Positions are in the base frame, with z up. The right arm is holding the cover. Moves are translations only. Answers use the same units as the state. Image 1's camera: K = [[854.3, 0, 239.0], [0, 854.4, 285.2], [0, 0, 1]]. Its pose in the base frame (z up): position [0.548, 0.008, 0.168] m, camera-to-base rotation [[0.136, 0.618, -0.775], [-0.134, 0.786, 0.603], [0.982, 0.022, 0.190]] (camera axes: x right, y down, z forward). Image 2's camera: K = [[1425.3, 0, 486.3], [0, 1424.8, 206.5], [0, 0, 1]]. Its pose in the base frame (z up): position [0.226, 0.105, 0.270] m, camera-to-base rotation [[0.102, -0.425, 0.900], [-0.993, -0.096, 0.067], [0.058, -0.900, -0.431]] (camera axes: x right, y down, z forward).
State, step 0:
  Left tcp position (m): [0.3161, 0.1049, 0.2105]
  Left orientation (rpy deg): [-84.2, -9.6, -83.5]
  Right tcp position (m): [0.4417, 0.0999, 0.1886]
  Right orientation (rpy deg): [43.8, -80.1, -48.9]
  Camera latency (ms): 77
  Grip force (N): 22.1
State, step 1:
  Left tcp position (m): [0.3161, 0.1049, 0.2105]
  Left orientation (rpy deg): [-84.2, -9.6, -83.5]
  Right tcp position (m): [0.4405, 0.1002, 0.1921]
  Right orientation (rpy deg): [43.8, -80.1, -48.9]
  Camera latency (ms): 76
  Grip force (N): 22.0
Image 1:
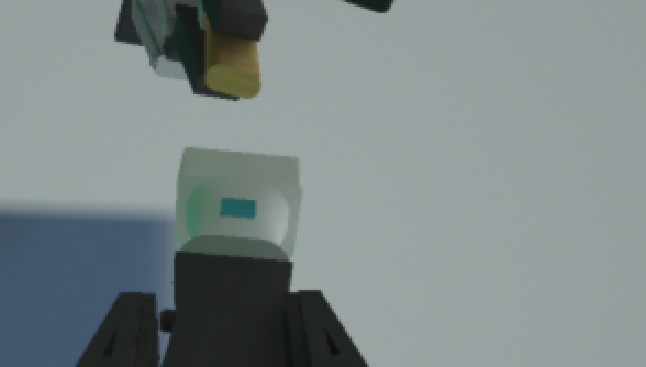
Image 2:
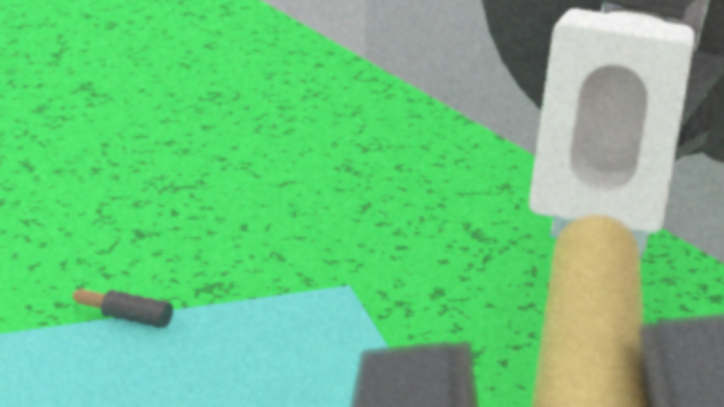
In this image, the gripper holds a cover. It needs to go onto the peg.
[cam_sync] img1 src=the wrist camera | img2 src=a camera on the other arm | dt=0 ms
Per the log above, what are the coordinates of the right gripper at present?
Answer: [0.4405, 0.1002, 0.1921]
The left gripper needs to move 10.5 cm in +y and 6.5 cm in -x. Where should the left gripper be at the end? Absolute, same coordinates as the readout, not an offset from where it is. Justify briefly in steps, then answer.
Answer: Now at [0.3161, 0.1049, 0.2105]
Move by [-0.0650, 0.1050, 0.0000]
x: 0.3161 - 0.0650 = 0.2511
y: 0.1049 + 0.1050 = 0.2099
z: 0.2105 + 0.0000 = 0.2105
So: [0.2511, 0.2099, 0.2105]
